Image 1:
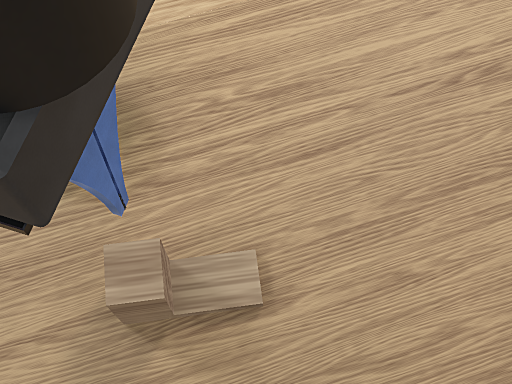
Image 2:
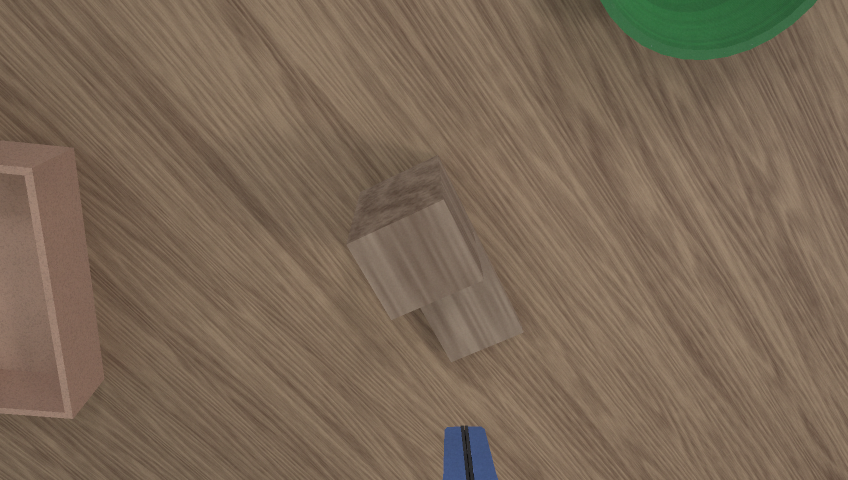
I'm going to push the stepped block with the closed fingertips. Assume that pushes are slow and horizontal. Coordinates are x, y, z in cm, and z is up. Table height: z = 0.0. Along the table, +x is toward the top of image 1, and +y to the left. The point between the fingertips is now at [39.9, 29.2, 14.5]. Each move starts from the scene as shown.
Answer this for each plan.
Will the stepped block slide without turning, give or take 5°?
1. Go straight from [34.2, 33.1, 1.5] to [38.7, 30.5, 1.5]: No.
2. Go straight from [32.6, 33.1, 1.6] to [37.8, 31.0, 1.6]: No.
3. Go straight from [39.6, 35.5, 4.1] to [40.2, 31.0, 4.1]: No.
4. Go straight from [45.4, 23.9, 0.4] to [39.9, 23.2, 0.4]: No.
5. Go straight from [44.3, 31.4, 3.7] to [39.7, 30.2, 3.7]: No.
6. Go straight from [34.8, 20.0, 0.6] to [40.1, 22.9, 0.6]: No.
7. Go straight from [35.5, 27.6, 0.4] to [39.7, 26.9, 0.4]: No.
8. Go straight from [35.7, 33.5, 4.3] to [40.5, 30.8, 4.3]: No.
